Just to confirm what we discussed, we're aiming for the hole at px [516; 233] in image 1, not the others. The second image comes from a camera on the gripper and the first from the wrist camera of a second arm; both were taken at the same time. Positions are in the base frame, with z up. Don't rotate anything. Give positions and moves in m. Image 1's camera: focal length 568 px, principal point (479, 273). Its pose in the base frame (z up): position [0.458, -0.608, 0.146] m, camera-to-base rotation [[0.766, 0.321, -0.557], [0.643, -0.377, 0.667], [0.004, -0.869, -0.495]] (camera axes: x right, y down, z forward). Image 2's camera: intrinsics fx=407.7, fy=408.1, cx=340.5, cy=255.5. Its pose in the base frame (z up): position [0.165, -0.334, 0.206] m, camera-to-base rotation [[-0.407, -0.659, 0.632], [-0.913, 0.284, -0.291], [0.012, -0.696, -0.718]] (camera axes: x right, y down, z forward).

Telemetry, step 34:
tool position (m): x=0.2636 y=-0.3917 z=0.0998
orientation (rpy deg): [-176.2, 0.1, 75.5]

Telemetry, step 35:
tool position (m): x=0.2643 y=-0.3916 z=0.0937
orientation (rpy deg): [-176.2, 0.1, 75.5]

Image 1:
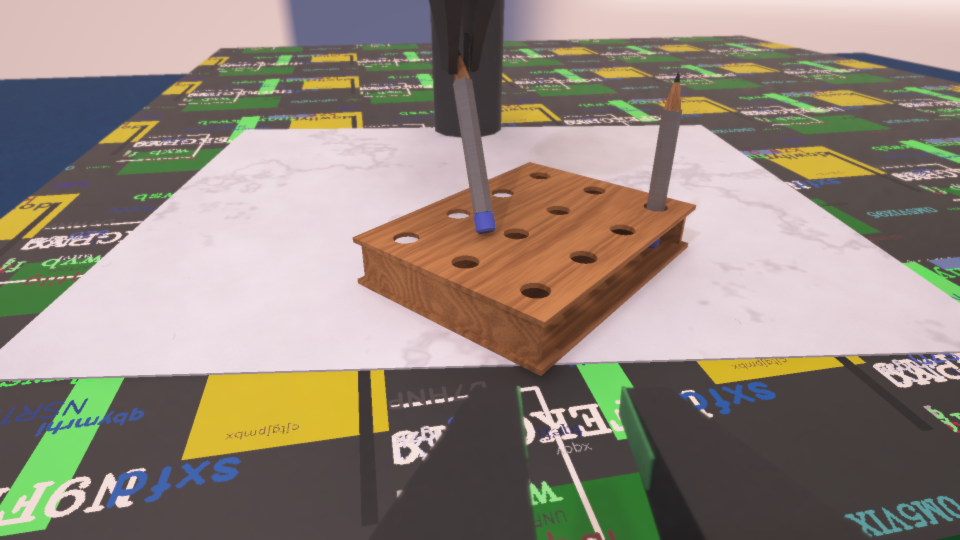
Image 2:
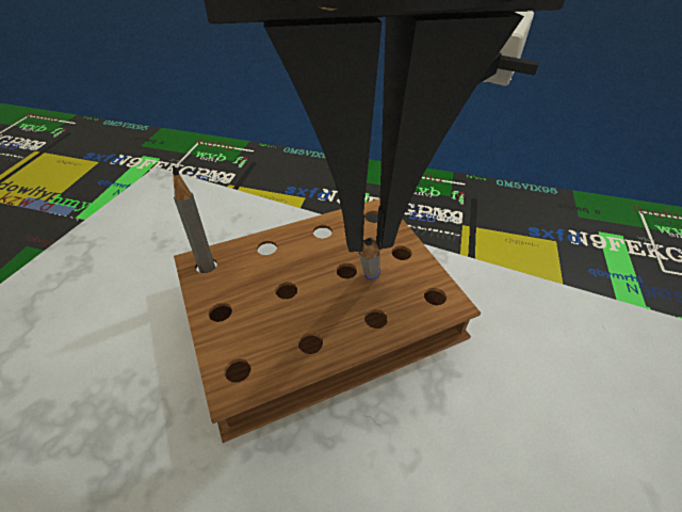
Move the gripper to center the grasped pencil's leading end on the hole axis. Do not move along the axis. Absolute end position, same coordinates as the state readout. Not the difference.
x=0.2732 y=-0.3794 z=0.0937
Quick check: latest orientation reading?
[-176.2, 0.1, 75.5]
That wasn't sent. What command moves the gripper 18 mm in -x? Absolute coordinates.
x=0.2463 y=-0.3916 z=0.0937
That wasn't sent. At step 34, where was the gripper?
x=0.2636 y=-0.3917 z=0.0998
